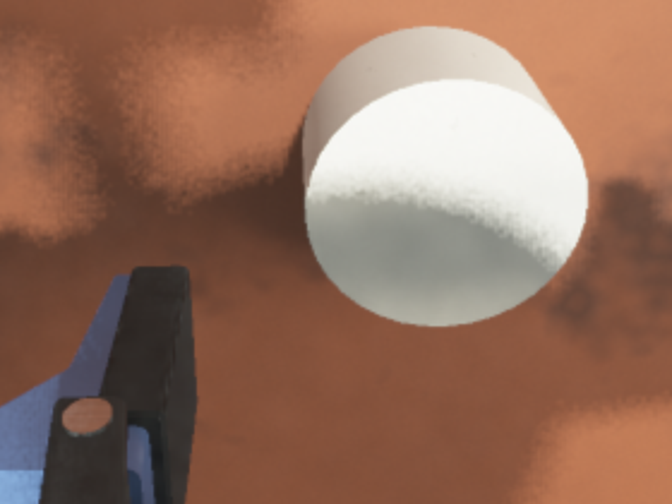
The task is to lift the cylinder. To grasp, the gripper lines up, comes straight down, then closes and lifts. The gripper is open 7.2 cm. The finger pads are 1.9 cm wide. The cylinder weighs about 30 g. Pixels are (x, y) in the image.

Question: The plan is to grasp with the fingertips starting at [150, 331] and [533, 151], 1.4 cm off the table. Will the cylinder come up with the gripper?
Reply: No
